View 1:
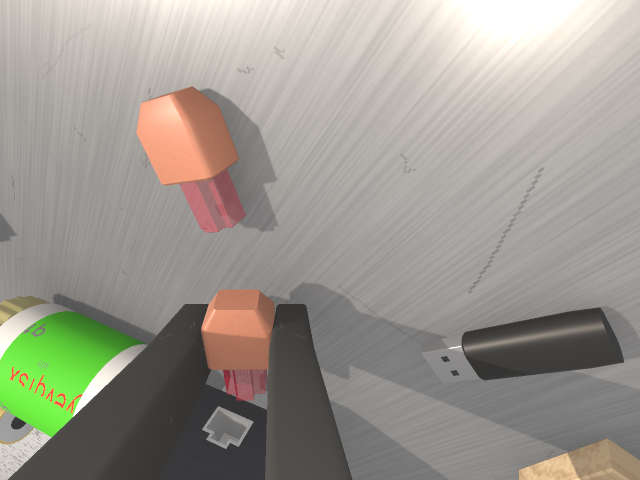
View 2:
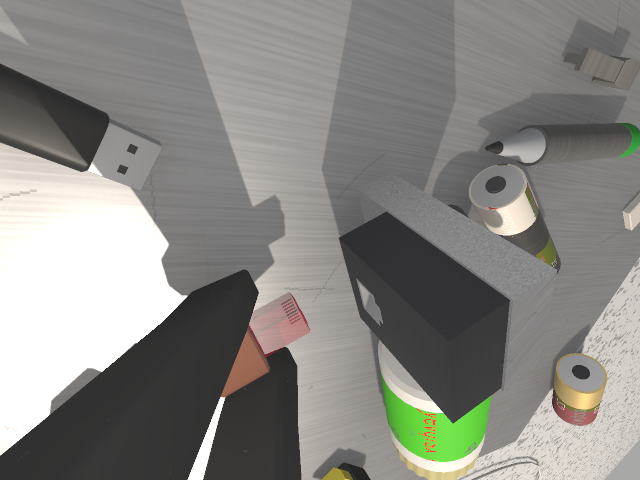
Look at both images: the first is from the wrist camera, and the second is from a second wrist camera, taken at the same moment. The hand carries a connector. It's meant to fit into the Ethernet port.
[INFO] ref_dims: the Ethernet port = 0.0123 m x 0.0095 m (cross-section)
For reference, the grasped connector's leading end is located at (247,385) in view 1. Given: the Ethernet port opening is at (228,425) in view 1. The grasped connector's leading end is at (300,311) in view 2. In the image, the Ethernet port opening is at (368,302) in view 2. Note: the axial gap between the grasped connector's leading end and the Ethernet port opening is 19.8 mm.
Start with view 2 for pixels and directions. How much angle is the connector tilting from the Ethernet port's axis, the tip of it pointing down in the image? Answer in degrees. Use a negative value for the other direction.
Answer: 1
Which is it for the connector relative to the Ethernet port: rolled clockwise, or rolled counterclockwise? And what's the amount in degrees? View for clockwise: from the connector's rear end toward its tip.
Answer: counterclockwise, 24°
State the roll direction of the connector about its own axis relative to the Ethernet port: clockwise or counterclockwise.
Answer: counterclockwise
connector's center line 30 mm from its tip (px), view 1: (239,314)
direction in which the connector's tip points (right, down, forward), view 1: [-0.02, 0.84, 0.54]
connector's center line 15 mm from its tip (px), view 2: (254,336)
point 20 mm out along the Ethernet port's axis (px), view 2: (312,336)
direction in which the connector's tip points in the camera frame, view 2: [0.87, -0.45, 0.20]
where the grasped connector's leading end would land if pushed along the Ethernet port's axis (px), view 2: (356,278)
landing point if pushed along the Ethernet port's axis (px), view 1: (253,420)
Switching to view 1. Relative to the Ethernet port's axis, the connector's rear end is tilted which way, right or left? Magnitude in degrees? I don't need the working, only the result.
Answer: right, 1°
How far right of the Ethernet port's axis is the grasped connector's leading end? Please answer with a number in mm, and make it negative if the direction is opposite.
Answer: 8.3
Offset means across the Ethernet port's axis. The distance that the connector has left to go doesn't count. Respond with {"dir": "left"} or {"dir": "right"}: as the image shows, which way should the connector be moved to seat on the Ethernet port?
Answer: {"dir": "left"}
